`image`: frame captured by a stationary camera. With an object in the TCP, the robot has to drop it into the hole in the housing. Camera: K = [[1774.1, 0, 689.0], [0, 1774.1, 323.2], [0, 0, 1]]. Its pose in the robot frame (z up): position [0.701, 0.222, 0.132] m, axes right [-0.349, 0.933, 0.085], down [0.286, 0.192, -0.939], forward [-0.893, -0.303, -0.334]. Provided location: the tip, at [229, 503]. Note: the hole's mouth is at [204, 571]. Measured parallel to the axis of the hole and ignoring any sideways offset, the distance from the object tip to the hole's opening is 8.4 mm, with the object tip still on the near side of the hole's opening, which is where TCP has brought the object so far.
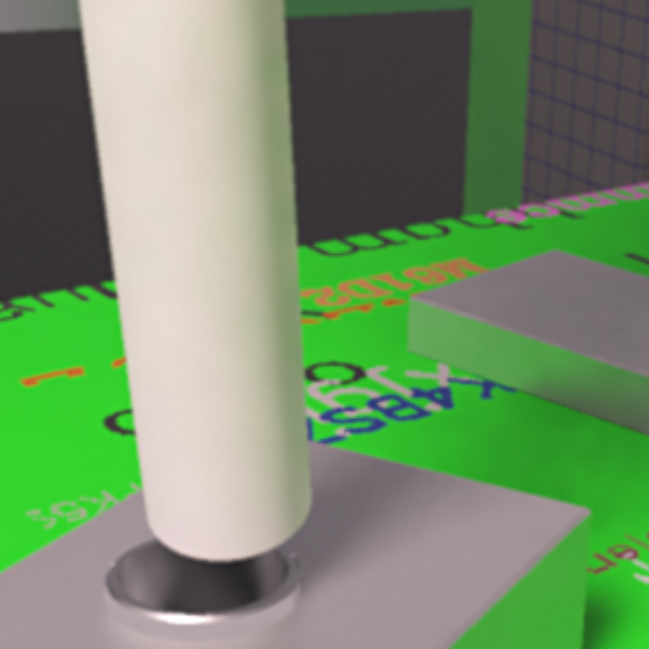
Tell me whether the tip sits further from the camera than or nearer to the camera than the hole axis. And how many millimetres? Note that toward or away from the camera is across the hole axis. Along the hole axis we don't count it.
further, 0.6 mm
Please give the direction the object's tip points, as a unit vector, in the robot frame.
[-0.27, -0.11, -0.96]
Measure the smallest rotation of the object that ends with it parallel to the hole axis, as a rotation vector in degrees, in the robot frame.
[6, -16, 0]
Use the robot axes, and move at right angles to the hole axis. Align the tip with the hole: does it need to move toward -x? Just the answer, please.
no
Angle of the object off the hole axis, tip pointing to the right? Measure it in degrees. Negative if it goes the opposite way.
4
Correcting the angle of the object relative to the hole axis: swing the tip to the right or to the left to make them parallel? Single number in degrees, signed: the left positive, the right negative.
4
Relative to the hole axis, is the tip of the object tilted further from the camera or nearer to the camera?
further
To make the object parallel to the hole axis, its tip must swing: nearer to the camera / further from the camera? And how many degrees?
nearer, 17 degrees
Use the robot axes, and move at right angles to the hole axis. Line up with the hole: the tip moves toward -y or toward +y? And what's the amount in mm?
-y, 2.0 mm
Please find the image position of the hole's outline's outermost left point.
[118, 575]
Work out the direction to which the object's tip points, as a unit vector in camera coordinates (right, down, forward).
[-0.09, 0.80, 0.60]
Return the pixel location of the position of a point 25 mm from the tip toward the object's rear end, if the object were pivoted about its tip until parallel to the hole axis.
[229, 299]
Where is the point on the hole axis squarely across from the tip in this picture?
[204, 506]
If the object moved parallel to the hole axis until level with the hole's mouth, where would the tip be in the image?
[229, 568]
